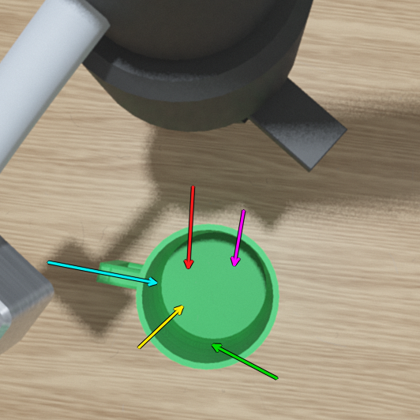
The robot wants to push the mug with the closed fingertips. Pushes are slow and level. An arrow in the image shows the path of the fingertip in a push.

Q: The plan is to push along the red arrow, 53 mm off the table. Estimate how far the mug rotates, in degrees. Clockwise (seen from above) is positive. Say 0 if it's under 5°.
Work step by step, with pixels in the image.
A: The push goes from (193, 186) to (188, 267).
In the image, it goes mostly down.
The center of mass is at (203, 286).
The push's line passes left of the center of mass.
Pushing down, left of the center of mass, turns it counterclockwise.
Answer: -8
